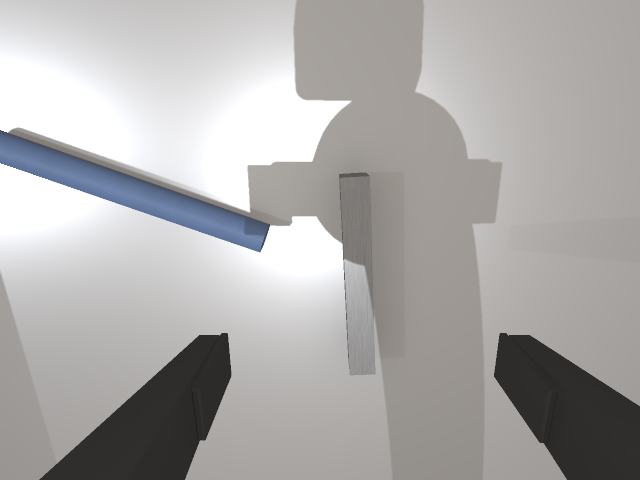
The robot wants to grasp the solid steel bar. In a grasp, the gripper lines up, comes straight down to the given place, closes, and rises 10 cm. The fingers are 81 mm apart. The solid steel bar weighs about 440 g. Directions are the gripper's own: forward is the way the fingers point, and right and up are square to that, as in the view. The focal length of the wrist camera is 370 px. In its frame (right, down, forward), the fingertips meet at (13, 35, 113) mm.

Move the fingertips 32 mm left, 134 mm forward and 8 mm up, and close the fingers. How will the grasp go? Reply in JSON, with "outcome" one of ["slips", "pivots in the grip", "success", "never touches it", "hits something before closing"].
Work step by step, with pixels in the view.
Open fingertips: (232, 226) and (356, 225)
Their height above the table: 11 mm
Way in: a finger hits the solid steel bar at (360, 241).
Answer: {"outcome": "hits something before closing"}
